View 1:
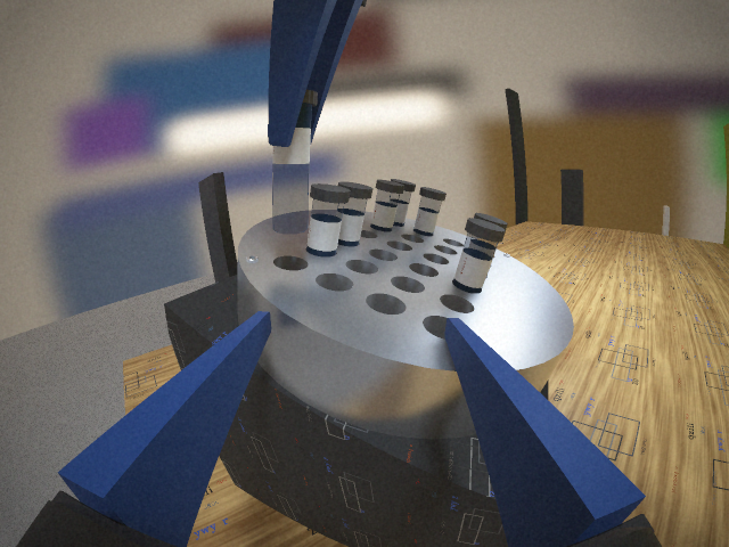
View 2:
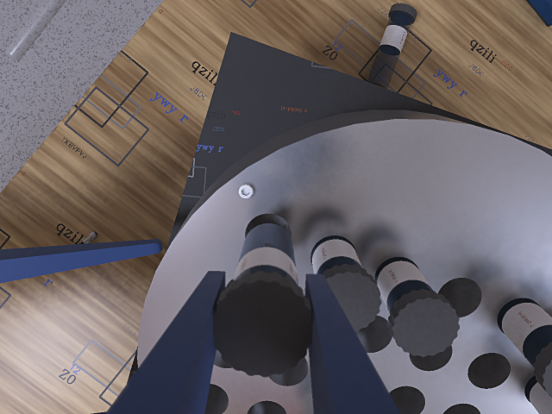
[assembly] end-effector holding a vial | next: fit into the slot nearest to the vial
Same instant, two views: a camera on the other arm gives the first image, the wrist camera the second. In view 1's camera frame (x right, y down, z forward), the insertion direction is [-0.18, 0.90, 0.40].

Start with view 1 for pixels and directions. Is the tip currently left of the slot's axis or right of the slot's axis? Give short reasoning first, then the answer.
Tip at (290, 229), slot at (290, 262)
Gap along the axis ≈ 19.2 mm
Pushed straight in, it lands at (287, 261)
Its miss has a component of 3.6 px left
Scale that way ≈ 1.74 px/mm
Offset = 3.6 / 1.74 = 2.1 mm
Answer: left
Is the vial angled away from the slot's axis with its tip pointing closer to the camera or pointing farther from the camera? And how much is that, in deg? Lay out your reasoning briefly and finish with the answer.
If it were straight, the vial would be seen about 72° from end-on
It's seen about 75° from end-on
Its back end leans 75 - 72 = 3° farther from the camera, so its tip points closer to the camera
Answer: closer, 3°
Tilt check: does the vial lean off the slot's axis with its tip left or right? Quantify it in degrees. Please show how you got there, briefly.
Tip at (290, 229)
30 mm back along its center line: (290, 175)
If it were straight, that would be at (296, 176)
The difference has a component of 6.3 px left
At about 1.89 px/mm, that's 6.3 / 1.89 = 3.3 mm
Its back end leans asin(3.3 / 30) = 6° that way, so its tip points right
Answer: right, 6°
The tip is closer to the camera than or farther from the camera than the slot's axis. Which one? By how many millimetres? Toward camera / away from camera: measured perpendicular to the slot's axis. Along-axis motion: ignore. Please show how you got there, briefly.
View 1: tip at (290, 229), slot at (290, 262)
View 2: tip at (268, 246), slot at (268, 235)
Let g be the gap along the axis, d the offset away from view 1's camera, and s the offset to the right in view 1
s ≈ -2.1 mm
In view 1 it looks 18.0 mm out along the axis: 0.91 g + 0.41 d = 18.0
In view 2 it looks 0.3 mm across the axis (right is positive): 0.92 d + 0.39 s = 0.3
Solving: g = 19.2 mm, d = 1.2 mm
Answer: farther, 1.2 mm
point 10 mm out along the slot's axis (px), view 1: (292, 246)
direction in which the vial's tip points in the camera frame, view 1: [-0.07, 0.92, 0.39]
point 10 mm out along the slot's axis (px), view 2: (267, 244)
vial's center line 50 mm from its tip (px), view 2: (265, 292)
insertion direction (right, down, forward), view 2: [0.01, -0.30, 0.96]
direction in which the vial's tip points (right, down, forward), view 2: [0.00, -0.18, 0.98]
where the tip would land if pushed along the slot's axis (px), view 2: (269, 230)
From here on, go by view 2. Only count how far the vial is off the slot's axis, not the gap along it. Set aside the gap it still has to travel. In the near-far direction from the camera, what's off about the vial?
It's too near the camera.
